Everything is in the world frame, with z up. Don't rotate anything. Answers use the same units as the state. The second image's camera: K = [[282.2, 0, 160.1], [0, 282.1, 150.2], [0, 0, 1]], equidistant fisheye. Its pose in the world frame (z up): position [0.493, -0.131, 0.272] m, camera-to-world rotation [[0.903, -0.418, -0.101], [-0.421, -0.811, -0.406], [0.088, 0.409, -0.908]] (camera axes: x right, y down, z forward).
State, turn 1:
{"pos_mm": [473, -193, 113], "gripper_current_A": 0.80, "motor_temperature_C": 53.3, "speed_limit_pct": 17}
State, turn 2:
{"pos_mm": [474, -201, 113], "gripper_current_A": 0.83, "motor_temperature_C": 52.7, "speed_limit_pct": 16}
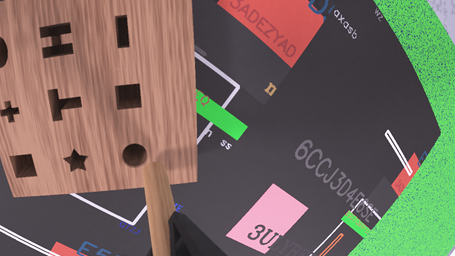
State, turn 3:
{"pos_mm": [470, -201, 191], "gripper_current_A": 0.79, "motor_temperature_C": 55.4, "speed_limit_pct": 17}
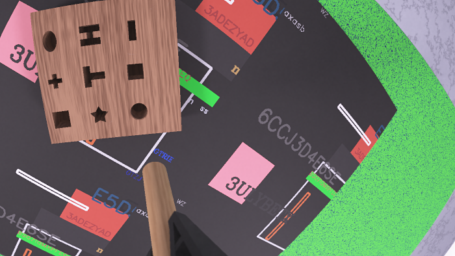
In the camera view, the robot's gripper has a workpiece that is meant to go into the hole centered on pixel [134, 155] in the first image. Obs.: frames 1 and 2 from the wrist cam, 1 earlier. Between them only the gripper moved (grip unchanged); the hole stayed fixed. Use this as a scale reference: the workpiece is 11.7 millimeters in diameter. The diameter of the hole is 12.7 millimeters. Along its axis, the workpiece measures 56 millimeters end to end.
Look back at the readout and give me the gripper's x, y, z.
[470, -201, 191]
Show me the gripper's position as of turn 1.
[473, -193, 113]
